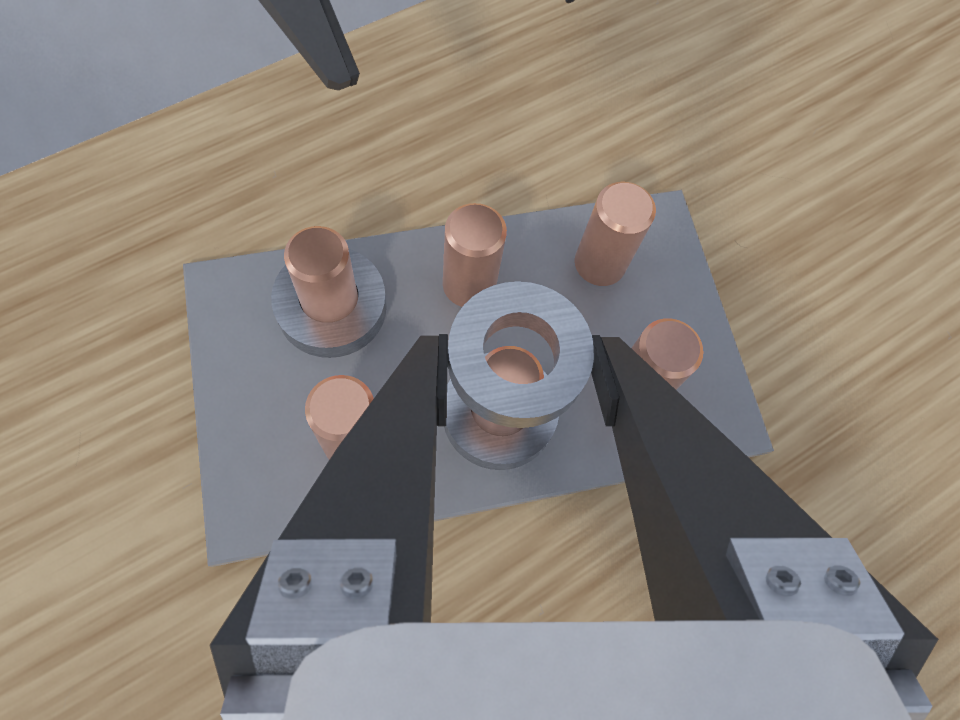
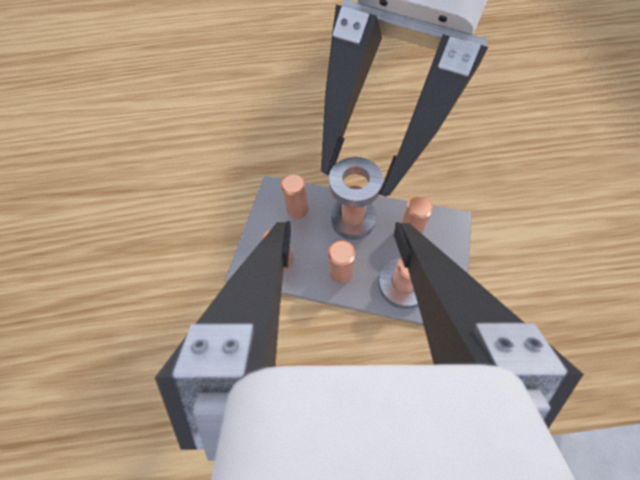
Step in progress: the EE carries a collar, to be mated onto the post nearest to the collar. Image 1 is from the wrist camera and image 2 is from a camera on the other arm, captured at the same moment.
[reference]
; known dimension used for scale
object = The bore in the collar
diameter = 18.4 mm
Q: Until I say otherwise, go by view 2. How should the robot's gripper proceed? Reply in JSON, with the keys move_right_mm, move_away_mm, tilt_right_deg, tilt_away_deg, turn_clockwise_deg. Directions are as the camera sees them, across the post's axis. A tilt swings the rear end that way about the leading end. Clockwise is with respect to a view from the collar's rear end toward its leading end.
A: {"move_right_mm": 0.3, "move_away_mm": 0.0, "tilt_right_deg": 0, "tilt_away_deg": 0, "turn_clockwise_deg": 0}
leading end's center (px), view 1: (517, 360)
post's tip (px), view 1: (511, 375)
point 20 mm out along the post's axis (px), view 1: (520, 347)
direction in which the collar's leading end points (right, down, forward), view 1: [-0.06, 0.35, 0.93]
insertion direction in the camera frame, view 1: [-0.07, 0.35, 0.93]
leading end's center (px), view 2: (355, 185)
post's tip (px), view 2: (355, 194)
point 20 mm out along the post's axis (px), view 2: (356, 177)
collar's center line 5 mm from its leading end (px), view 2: (355, 181)
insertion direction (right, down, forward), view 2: [0.03, 0.46, 0.89]
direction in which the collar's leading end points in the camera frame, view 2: [0.03, 0.46, 0.89]
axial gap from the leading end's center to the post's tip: 0.011 m
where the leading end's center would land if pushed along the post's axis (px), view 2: (354, 194)
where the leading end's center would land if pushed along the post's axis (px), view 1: (512, 374)
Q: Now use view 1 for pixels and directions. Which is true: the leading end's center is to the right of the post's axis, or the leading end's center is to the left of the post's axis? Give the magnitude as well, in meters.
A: 0.000 m
